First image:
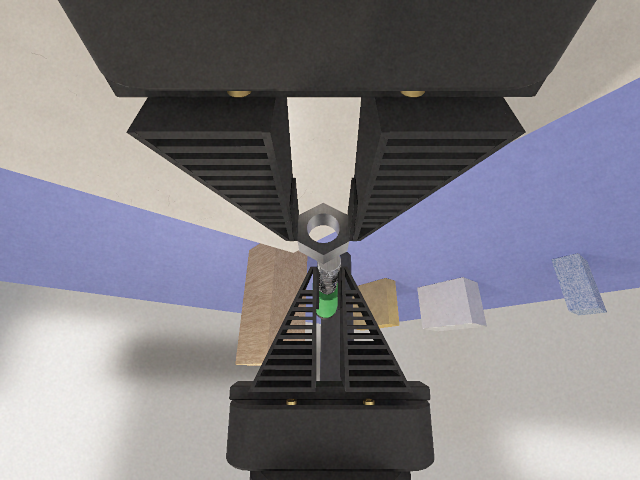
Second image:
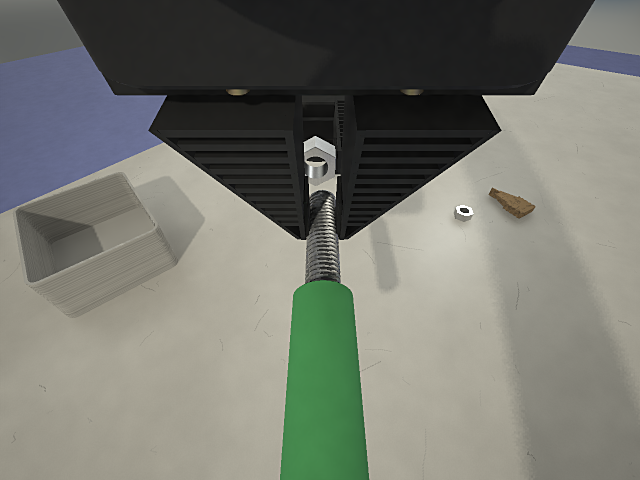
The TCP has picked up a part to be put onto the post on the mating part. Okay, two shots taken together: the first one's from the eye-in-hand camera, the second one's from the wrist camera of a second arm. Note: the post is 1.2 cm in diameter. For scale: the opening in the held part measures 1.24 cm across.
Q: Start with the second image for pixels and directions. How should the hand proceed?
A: Shift the part 3.1 mm right. Then slide it straight on.
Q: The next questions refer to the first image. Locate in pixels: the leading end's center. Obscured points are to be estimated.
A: (323, 238)
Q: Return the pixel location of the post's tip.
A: (329, 260)
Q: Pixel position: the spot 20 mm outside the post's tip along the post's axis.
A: (330, 244)
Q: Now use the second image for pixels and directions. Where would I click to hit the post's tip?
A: (322, 200)
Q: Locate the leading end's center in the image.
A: (315, 167)
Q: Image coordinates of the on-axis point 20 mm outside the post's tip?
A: (322, 172)
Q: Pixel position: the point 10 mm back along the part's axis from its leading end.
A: (315, 156)
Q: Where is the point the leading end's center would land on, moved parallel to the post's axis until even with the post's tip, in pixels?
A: (314, 200)
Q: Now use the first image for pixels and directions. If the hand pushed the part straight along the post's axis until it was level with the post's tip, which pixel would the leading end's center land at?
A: (322, 259)
